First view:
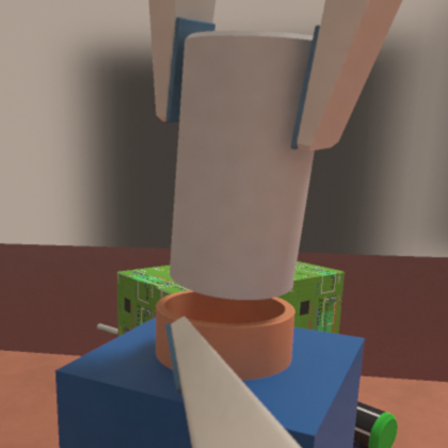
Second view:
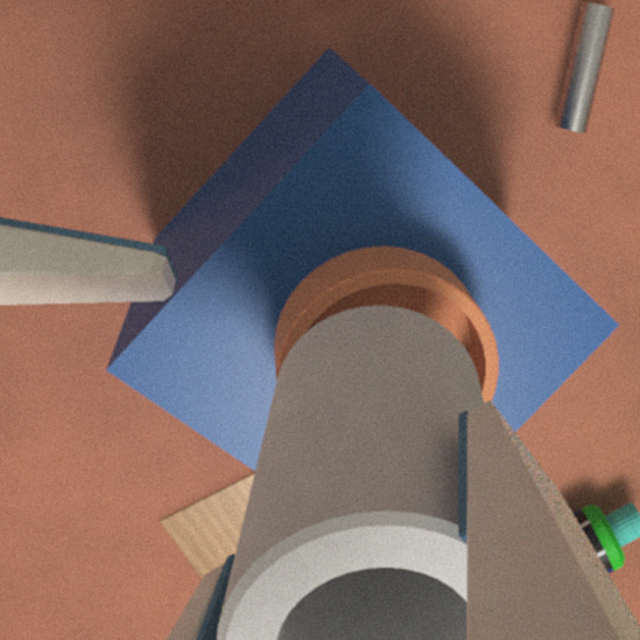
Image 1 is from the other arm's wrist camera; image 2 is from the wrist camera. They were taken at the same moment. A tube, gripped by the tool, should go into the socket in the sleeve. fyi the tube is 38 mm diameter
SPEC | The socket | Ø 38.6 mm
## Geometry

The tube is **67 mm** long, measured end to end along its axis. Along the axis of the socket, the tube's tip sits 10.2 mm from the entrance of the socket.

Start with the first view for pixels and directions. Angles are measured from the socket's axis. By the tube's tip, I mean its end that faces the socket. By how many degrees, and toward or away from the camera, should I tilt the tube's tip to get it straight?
6 degrees, toward the camera.
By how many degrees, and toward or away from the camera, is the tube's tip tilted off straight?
6 degrees, away from the camera.
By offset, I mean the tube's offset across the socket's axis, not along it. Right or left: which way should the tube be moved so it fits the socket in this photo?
left
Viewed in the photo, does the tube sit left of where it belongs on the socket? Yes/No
No
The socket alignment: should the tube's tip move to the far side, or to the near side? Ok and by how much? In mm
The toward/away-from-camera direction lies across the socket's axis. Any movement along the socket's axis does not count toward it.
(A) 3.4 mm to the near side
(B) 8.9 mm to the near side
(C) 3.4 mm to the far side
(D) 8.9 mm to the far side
C
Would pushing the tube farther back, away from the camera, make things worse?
No
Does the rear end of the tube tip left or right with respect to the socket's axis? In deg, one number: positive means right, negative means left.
+4
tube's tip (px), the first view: (230, 276)
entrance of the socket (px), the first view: (224, 305)
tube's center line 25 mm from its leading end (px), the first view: (239, 196)
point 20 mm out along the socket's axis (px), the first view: (226, 243)
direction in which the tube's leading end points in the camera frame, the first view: [-0.05, 0.93, 0.36]
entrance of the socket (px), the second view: (391, 376)
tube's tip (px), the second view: (379, 400)
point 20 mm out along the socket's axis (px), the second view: (407, 421)
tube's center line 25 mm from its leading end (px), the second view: (379, 470)
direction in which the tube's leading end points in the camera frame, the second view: [-0.13, -0.36, 0.92]
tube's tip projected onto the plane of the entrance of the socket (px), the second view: (372, 378)
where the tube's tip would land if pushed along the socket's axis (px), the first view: (229, 308)
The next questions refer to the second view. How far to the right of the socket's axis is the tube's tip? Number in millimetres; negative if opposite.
-3.6
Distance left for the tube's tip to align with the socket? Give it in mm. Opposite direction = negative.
-3.6
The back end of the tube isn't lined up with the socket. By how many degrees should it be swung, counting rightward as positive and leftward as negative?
+7°
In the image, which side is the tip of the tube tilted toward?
Right
